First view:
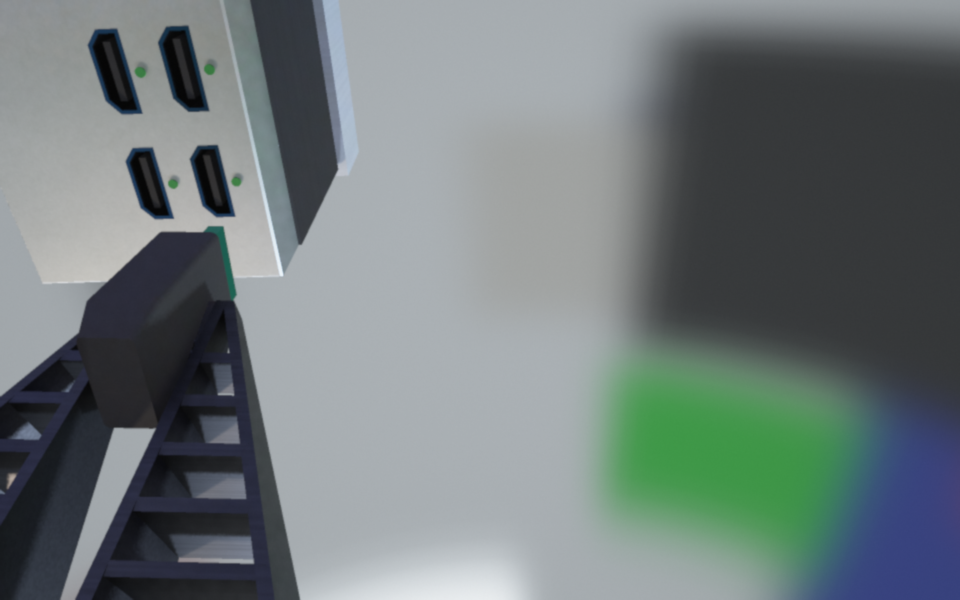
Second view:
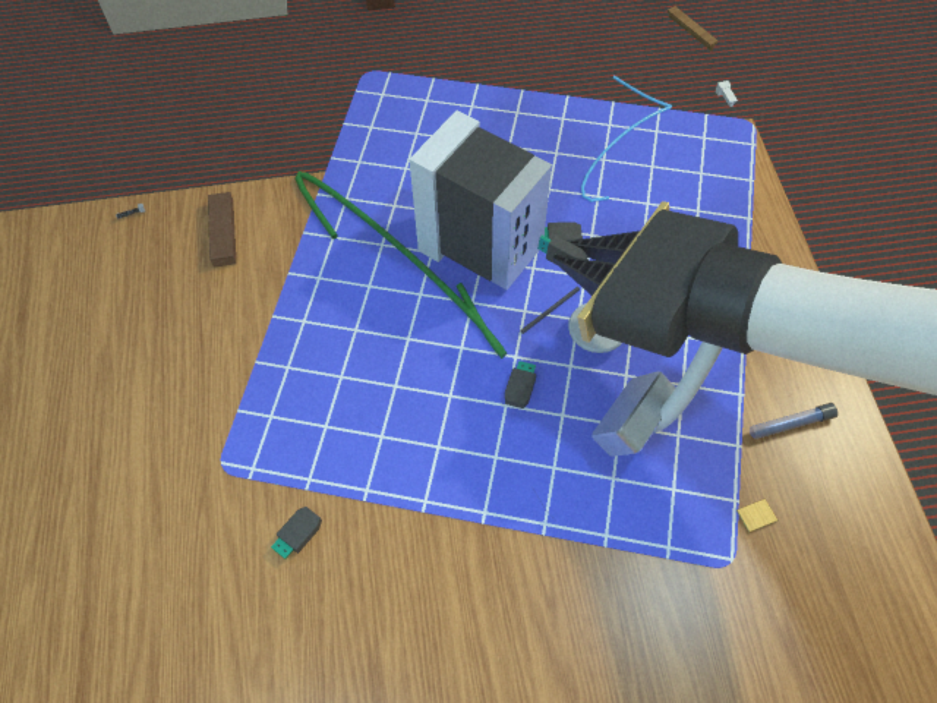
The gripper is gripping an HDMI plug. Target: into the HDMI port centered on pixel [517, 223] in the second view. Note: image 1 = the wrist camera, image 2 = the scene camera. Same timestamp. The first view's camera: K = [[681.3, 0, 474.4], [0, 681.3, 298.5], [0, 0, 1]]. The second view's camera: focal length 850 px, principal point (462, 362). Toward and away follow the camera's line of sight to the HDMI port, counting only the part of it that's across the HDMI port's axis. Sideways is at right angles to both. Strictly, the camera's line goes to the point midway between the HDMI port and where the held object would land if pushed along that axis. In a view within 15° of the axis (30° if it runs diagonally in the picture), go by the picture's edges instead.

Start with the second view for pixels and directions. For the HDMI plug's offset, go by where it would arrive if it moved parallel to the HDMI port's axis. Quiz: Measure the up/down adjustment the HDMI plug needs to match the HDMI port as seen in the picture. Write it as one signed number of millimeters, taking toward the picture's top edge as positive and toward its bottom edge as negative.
+4.0 mm

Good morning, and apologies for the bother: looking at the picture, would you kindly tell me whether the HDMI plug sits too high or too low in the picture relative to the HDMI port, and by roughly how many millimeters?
Too low, by 4.0 mm

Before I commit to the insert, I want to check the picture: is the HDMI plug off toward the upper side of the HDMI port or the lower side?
It's off toward the lower side in the picture.

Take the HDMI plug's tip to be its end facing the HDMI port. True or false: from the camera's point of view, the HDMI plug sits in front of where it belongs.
True

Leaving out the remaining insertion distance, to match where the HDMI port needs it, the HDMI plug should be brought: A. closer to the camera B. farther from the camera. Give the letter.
B

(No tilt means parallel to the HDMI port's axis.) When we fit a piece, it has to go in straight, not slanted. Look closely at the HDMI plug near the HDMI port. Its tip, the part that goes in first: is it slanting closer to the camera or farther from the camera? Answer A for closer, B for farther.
A

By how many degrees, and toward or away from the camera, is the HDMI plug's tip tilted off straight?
2.7 degrees, toward the camera.
